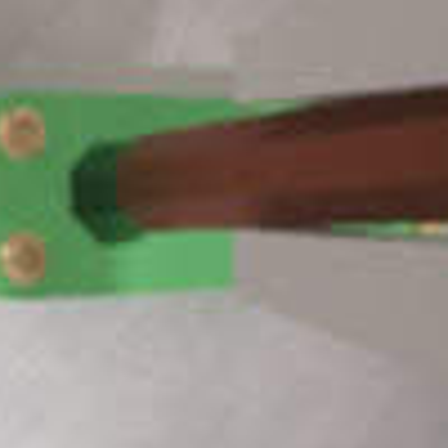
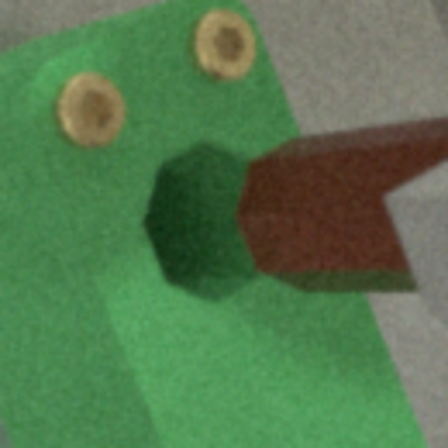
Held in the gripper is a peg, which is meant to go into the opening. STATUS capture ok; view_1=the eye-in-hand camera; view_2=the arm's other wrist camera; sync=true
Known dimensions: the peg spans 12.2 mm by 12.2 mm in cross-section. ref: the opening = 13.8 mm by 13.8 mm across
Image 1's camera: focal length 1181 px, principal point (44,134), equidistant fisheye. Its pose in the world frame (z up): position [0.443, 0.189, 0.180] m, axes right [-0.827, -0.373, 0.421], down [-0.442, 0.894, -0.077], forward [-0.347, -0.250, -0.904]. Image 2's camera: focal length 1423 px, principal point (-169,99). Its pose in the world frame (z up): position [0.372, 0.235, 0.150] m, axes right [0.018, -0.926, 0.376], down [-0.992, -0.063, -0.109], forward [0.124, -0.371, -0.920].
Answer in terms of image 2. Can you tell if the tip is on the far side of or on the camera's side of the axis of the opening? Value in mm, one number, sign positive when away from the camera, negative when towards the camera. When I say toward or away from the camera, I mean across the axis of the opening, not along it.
0.5
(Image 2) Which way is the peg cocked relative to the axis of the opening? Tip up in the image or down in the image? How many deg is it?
Down, 1°
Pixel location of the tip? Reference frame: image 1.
(158,183)
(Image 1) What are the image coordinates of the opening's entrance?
(118,191)
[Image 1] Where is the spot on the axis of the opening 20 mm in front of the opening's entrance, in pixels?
(198,185)
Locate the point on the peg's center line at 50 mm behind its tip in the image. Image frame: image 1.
(433,155)
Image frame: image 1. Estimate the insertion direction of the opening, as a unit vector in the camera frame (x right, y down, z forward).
[-0.42, 0.08, 0.90]
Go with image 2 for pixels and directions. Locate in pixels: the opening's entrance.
(213,222)
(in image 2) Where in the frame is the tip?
(297,214)
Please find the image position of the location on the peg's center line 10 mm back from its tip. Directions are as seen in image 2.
(384,208)
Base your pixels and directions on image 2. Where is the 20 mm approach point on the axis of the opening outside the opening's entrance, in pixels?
(370,214)
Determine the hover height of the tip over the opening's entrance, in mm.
10.9 mm
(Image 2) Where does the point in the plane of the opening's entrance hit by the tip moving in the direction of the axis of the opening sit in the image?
(217,218)
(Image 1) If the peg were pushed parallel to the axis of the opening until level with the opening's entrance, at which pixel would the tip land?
(117,186)
